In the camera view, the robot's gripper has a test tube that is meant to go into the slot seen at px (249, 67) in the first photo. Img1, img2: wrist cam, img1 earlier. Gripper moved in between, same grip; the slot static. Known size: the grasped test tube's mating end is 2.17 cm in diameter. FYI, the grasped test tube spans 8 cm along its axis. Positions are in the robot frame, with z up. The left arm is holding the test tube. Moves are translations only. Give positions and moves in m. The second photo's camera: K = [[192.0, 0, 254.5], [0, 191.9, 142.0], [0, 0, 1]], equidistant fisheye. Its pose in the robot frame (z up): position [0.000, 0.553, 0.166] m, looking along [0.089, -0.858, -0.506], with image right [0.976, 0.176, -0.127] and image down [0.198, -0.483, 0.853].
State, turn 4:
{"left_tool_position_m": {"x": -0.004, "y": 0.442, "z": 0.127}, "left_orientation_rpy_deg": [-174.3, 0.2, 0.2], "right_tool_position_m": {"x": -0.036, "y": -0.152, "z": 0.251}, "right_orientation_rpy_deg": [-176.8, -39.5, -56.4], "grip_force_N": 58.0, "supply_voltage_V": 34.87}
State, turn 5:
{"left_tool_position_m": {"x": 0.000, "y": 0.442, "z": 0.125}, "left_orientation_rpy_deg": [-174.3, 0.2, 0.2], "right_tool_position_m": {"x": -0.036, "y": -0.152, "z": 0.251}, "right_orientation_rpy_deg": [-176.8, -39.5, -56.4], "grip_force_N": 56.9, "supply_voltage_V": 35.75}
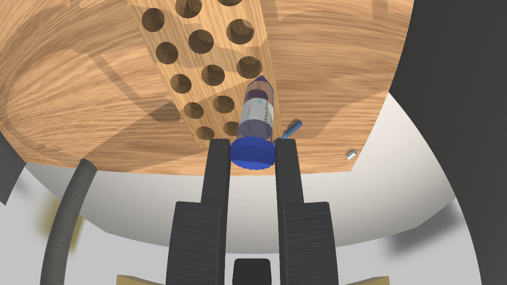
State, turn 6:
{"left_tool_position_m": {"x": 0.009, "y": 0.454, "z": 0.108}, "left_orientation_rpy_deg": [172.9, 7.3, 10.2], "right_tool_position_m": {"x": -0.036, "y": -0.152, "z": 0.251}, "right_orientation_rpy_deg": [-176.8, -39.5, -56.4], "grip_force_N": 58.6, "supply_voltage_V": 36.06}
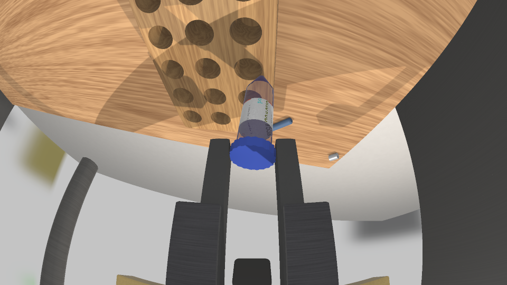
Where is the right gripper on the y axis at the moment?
-0.152

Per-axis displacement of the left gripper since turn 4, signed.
{"x": 0.013, "y": 0.012, "z": -0.019}
